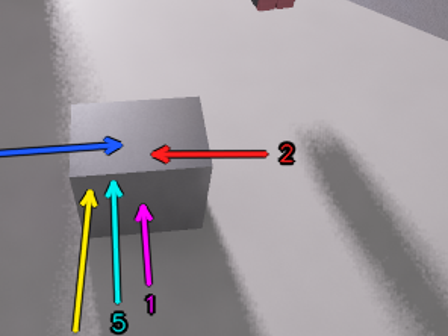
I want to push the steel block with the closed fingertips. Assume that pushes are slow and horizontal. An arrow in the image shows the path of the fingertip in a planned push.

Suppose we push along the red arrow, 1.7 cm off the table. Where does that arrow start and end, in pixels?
From (265, 154) to (154, 154)

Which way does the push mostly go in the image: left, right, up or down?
left

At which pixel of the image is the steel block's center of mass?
(140, 169)

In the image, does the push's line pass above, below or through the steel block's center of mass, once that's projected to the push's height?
Above it

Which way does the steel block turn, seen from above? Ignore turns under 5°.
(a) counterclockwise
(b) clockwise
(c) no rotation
a
